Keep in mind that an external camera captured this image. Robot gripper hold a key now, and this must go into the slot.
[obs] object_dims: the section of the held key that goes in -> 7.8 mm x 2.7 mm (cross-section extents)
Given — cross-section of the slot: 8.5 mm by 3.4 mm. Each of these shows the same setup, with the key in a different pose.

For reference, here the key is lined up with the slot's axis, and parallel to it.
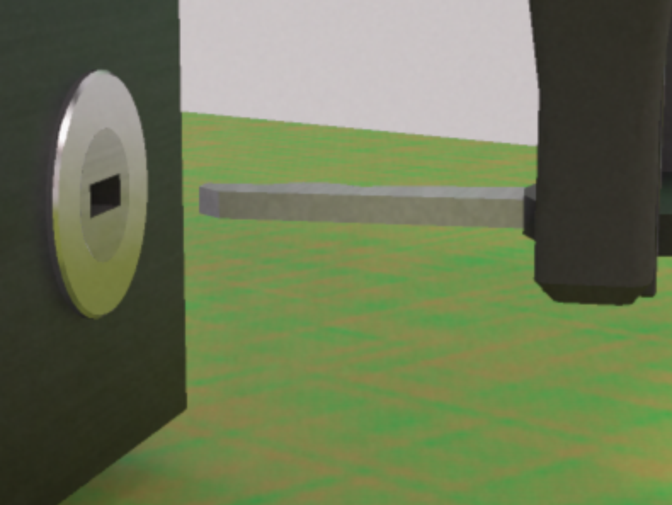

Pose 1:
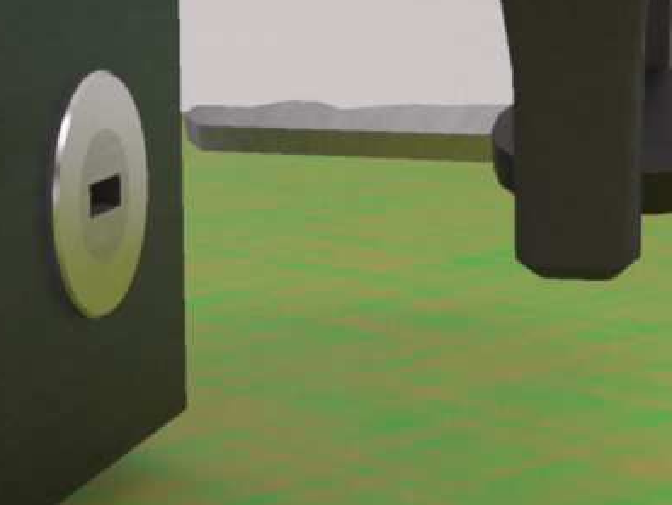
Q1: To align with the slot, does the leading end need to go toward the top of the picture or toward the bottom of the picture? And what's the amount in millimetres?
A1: Down, 7 mm

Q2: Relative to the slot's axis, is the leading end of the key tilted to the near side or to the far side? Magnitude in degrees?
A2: Far side, 8°
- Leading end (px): (190, 122)

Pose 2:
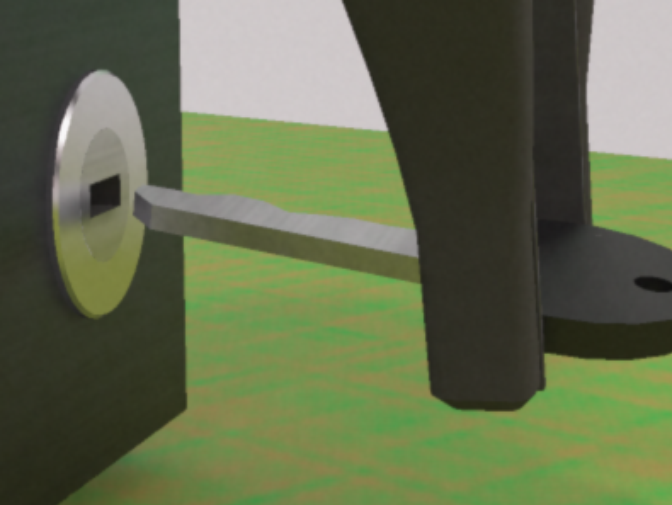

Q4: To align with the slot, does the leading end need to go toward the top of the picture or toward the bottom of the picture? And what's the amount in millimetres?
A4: 0 mm

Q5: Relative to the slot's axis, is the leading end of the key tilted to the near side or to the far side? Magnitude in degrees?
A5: Near side, 2°
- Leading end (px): (137, 199)

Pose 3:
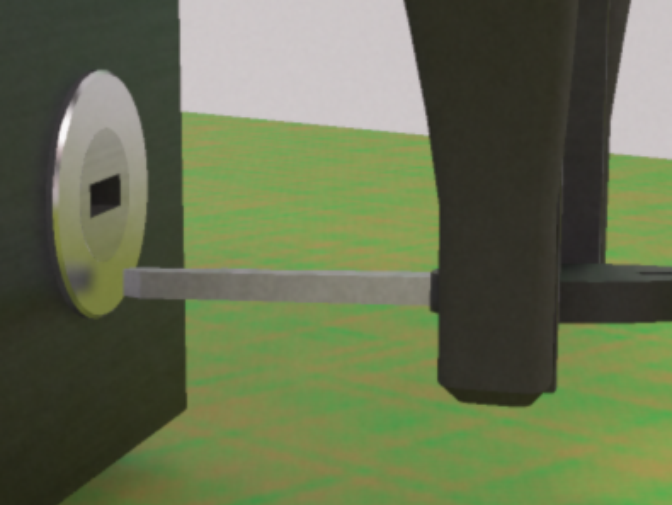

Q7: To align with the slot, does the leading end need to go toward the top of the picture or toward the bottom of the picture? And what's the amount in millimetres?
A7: Up, 9 mm

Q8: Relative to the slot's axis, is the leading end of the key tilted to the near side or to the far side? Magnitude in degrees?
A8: Far side, 1°
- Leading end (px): (127, 281)

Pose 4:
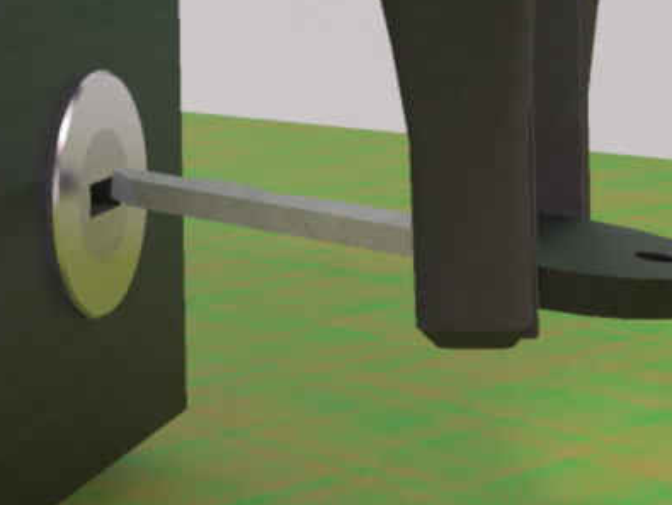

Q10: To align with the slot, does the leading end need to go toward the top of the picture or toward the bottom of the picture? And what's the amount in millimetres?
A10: Down, 1 mm

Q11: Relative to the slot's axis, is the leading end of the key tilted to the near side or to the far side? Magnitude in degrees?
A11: Near side, 1°
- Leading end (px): (116, 182)

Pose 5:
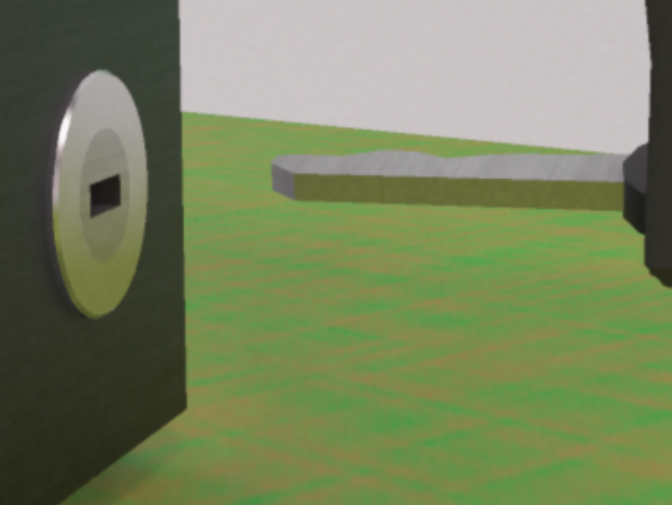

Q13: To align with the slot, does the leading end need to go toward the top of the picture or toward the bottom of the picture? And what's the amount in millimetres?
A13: Down, 3 mm

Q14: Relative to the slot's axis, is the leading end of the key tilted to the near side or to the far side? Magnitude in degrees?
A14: 0°
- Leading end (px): (275, 172)

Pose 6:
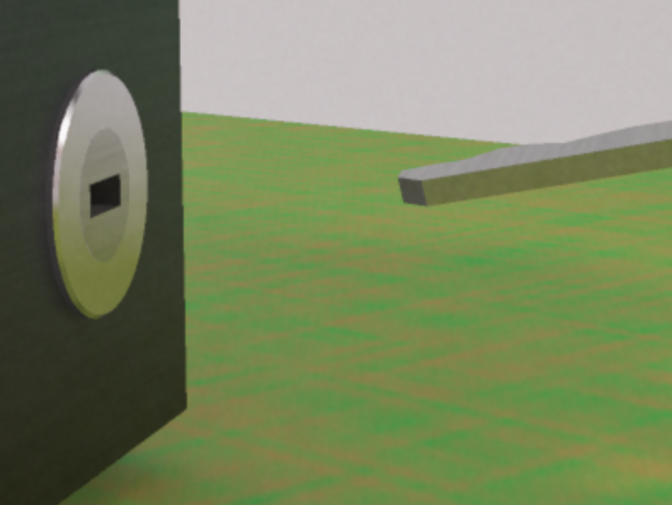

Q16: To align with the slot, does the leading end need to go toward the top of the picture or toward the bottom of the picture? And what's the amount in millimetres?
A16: Down, 2 mm

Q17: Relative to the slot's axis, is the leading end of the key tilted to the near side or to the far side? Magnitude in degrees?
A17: Far side, 2°
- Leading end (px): (402, 186)

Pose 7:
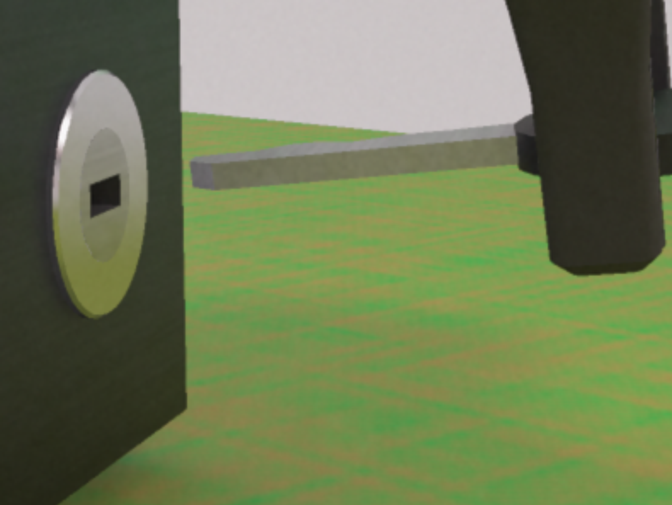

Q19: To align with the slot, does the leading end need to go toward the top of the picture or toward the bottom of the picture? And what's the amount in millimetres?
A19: Down, 3 mm

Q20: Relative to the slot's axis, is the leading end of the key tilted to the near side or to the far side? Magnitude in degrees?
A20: Near side, 3°
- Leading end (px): (194, 172)
